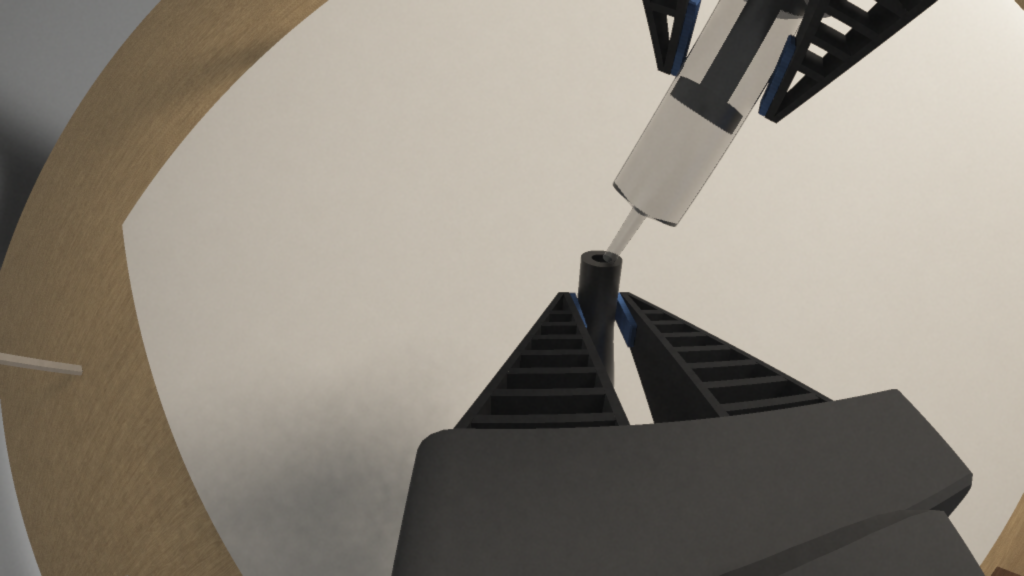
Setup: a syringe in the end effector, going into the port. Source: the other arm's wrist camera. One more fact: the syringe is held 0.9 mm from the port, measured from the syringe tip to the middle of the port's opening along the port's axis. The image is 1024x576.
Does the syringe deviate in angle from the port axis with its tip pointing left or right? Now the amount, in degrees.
26 deg left
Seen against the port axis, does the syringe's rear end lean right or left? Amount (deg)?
26 deg right
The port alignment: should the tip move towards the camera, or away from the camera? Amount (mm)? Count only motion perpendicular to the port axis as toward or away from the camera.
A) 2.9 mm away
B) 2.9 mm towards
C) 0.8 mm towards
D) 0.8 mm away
A
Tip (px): x=608, y=259
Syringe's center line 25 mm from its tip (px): x=652, y=192
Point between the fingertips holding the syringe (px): x=719, y=89
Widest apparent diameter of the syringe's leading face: 13 px
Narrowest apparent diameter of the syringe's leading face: 4 px
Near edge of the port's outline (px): x=601, y=262
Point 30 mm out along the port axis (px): x=609, y=163
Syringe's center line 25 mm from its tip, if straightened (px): x=615, y=180
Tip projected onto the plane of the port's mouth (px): x=607, y=262
